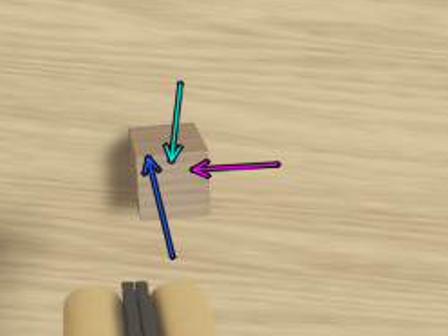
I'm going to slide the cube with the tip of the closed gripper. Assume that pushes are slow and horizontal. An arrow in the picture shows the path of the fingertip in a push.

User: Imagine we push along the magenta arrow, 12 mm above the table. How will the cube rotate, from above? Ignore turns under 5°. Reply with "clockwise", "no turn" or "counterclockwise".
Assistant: no turn

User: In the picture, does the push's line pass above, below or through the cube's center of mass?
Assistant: Through it

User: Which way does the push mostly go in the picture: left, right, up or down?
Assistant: left
